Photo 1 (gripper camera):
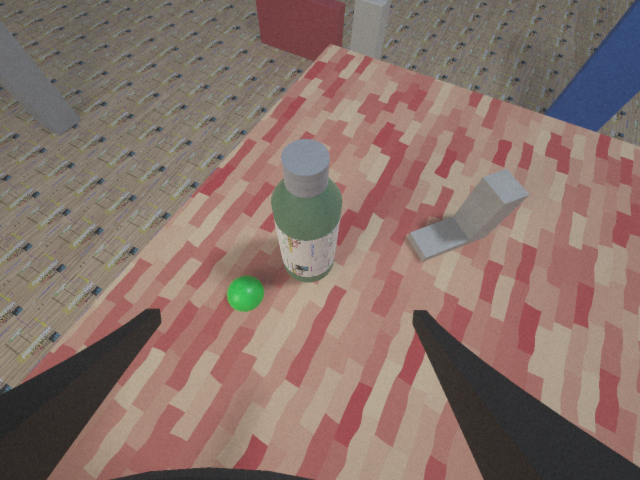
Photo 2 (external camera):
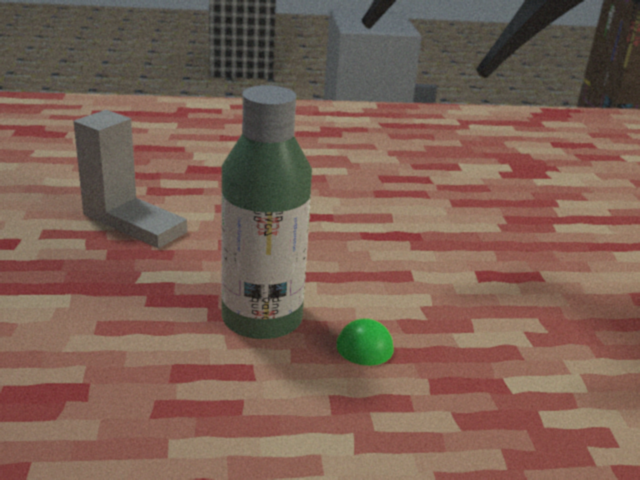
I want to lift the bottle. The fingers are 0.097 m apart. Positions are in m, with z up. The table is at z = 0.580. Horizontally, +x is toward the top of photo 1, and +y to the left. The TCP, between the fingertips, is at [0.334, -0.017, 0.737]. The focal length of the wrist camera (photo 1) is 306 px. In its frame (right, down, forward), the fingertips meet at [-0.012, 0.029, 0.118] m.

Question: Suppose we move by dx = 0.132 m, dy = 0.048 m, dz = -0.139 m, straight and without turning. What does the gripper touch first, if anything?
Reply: The bottle

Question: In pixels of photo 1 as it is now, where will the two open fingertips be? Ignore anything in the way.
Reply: [206, 216] and [304, 217]

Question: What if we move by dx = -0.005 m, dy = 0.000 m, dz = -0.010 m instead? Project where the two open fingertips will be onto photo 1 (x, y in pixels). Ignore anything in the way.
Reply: [168, 332] and [407, 333]

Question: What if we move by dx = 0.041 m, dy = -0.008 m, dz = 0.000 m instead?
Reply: [200, 222] and [417, 224]

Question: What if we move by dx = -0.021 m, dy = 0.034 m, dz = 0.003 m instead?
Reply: [40, 375] and [326, 375]
